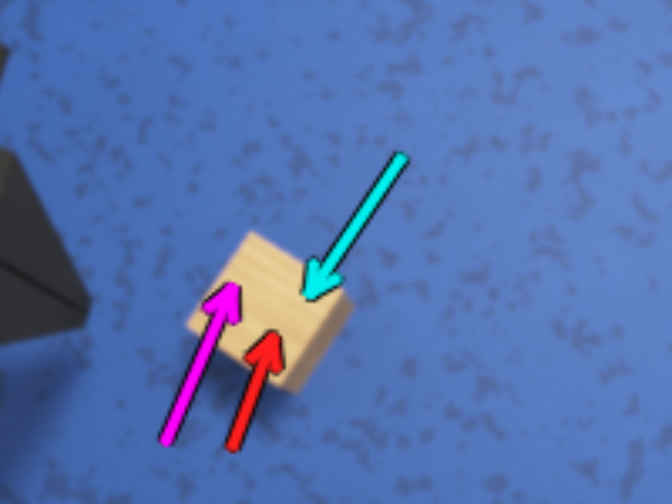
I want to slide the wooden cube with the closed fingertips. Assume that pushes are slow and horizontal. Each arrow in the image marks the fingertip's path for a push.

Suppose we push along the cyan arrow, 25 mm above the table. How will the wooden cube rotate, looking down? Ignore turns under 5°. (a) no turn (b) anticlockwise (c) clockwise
c

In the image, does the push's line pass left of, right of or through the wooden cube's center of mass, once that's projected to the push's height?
Right of it

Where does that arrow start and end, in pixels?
From (401, 158) to (310, 293)
